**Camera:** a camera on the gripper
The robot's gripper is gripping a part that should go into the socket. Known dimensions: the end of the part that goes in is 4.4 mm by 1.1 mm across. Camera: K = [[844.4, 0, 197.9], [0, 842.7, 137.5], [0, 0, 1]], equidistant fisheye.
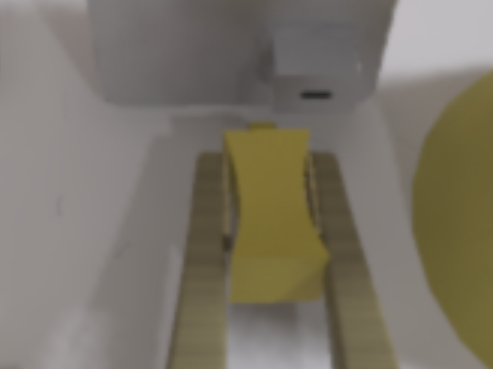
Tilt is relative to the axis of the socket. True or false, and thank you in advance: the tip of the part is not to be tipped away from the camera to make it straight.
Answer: True

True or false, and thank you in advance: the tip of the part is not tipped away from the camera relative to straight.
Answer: False

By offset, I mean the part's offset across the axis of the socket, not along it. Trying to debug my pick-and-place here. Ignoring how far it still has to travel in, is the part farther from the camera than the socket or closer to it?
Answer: Farther

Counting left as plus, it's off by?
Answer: 8.9 mm

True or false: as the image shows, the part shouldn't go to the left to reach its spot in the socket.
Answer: True

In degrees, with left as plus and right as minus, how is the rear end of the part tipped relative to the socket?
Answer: -2.0°
